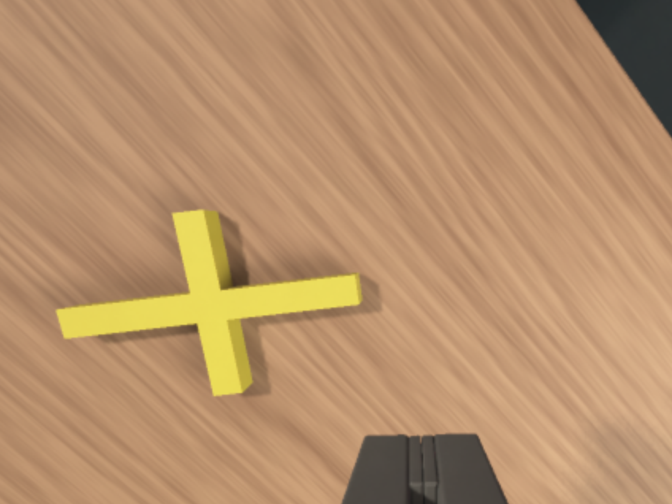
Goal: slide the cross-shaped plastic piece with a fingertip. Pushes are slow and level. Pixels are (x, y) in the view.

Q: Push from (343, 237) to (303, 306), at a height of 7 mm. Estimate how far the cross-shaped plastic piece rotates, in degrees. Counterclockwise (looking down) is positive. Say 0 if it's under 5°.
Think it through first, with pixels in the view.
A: In the view, it goes mostly down.
The center of mass is at (215, 304).
The push's line passes right of the center of mass.
Pushing down, right of the center of mass, turns it clockwise.
Answer: -17
